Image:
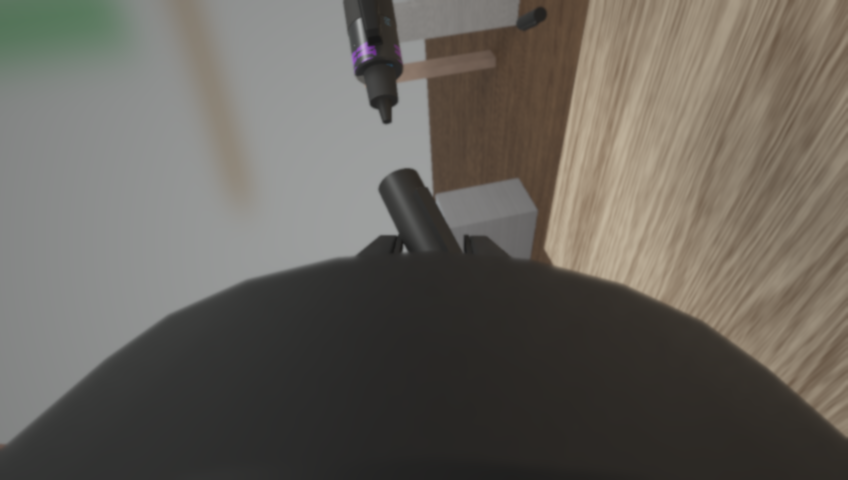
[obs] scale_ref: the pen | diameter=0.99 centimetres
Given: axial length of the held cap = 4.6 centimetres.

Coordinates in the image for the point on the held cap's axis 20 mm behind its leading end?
(425, 235)

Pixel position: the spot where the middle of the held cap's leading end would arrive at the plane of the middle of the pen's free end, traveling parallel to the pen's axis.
(389, 129)

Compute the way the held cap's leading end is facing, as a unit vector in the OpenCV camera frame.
[-0.41, -0.81, 0.41]

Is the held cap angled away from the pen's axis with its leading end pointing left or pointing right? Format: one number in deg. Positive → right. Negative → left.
-15

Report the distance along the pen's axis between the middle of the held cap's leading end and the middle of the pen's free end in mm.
17.5 mm

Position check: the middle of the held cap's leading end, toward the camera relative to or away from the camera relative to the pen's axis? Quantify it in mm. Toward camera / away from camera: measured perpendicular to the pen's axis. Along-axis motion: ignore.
away, 5.3 mm

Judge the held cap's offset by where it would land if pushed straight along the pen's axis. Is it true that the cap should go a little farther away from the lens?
No

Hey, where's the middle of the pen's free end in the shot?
(387, 121)

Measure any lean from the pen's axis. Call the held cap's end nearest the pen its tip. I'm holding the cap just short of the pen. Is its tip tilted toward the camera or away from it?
Away from the camera.

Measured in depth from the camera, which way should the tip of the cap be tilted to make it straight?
Toward the camera

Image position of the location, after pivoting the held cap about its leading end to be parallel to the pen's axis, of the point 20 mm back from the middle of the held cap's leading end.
(408, 245)

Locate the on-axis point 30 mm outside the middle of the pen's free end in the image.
(402, 216)

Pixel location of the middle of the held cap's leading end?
(398, 182)
